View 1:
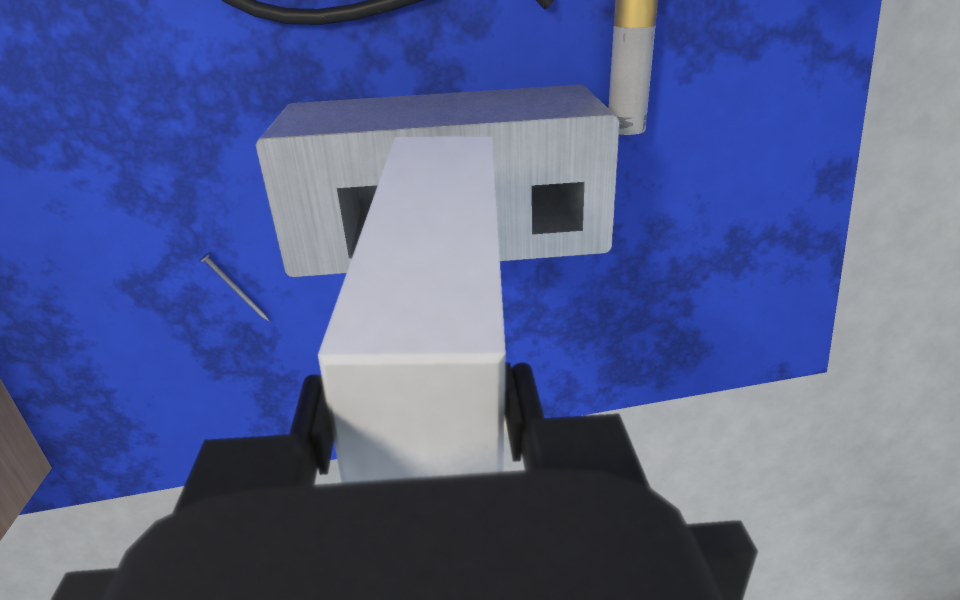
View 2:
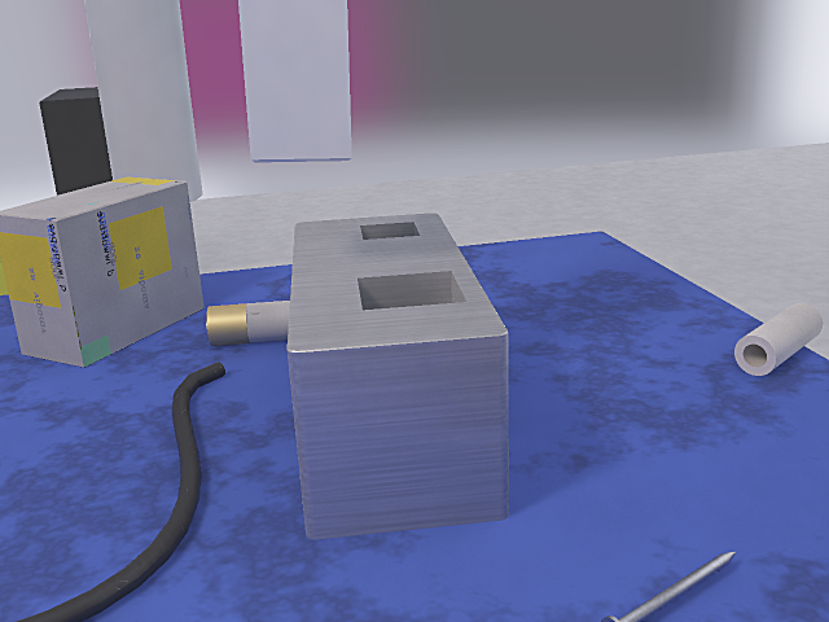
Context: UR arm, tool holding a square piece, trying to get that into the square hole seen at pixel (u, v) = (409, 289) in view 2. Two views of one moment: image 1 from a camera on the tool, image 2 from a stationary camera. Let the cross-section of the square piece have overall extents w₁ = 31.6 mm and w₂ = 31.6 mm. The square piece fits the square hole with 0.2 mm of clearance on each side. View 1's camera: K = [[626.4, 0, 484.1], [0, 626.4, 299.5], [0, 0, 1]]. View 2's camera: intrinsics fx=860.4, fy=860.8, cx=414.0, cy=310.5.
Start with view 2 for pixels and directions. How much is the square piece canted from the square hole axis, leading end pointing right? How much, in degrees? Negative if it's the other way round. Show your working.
Leading end at x=303, y=150
30 mm back along its center line: x=298, y=57
If it were straight, that would be at x=295, y=56
The difference has a component of 3.5 px right
At about 3.15 px/mm, that's 3.5 / 3.15 = 1.1 mm
Its rear end leans asin(1.1 / 30) = 2° that way, so its leading end points left
So: -2
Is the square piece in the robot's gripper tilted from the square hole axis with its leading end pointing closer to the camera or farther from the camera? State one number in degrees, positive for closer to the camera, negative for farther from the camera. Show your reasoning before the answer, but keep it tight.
If it were straight, the square piece would be seen about 81° from end-on
It's seen about 77° from end-on
Its rear end leans 81 - 77 = 4° closer to the camera, so its leading end points farther from the camera
So: -4
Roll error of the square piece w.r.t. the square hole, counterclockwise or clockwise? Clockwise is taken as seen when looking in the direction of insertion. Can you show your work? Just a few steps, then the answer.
Across its leading end, its midline runs from x=259, y=151 to x=348, y=150
Matched to the square hole, that would run from x=259, y=152 to x=348, y=149
So it's rolled about 2° clockwise
So: Clockwise
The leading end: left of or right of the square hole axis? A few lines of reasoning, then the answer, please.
Leading end at x=303, y=150, square hole at x=409, y=289
Gap along the axis ≈ 41.5 mm
Pushed straight in, it lands at x=314, y=270
Its miss has a component of 93.4 px left
Scale that way ≈ 2.99 px/mm
Offset = 93.4 / 2.99 = 31.2 mm
So: Left
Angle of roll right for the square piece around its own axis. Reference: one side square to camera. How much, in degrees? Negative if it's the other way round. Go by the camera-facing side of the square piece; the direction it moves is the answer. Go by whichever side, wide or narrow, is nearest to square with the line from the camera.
-3
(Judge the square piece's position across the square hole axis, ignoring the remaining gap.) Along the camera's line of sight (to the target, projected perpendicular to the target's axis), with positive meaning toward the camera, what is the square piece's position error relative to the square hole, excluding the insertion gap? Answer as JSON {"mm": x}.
{"mm": -27.5}
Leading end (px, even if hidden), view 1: x=445, y=181
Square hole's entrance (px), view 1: x=381, y=221
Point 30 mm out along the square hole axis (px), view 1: x=375, y=252
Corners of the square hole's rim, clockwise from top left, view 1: x=336, y=188, x=415, y=182, x=422, y=252, x=348, y=258
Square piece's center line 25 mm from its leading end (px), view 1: x=441, y=211
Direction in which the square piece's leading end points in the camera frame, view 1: [-0.01, -0.53, 0.85]
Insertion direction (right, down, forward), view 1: [-0.08, -0.50, 0.86]
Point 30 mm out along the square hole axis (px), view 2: x=405, y=197
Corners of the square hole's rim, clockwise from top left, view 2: x=357, y=278, x=451, y=270, x=467, y=301, x=362, y=310
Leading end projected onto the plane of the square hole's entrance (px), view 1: x=442, y=146
